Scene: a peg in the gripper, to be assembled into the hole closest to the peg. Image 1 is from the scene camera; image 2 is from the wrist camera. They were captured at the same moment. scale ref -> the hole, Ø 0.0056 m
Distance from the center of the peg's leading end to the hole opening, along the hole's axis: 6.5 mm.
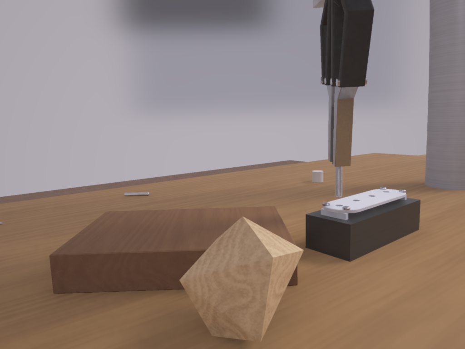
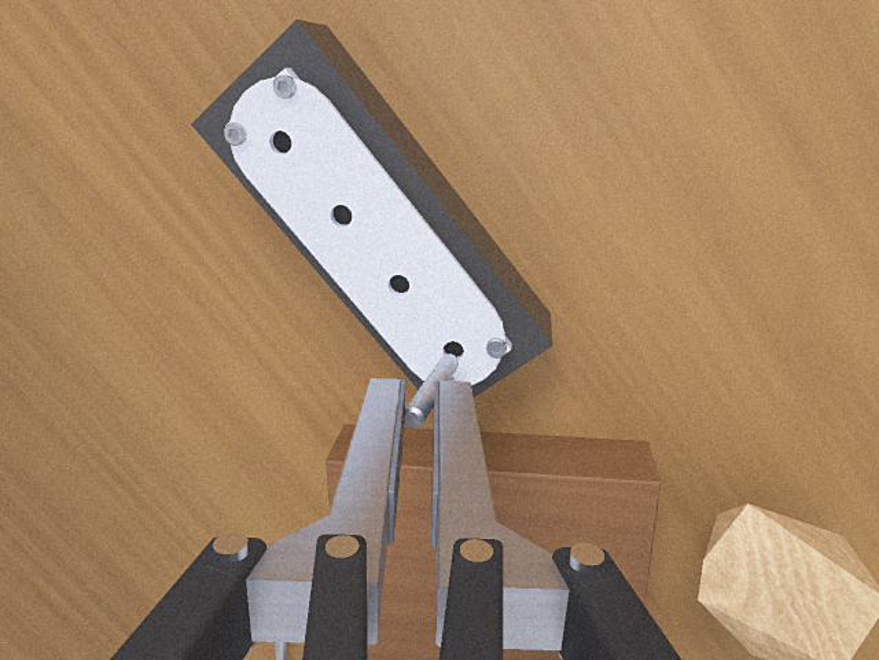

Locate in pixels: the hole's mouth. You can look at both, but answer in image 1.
(339, 205)
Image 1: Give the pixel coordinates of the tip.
(338, 196)
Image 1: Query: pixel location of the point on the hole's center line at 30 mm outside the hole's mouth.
(339, 164)
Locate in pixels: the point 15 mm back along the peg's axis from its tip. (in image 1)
(338, 175)
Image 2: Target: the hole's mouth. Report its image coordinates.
(453, 351)
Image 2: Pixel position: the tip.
(449, 361)
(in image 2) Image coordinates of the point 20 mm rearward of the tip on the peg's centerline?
(428, 394)
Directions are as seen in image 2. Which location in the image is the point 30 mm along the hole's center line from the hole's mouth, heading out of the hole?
(438, 404)
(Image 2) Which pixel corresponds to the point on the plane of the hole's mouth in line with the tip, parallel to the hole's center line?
(452, 351)
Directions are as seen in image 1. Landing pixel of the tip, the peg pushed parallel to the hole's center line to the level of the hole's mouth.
(338, 205)
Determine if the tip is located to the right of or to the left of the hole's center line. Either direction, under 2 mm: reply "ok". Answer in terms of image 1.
ok
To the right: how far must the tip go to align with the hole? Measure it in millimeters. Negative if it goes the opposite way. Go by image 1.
0.2
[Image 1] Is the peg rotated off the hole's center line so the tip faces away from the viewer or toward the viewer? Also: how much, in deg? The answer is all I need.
8° toward
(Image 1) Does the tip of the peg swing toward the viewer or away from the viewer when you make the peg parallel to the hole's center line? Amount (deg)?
8° away
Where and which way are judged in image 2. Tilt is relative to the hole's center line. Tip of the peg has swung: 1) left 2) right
2
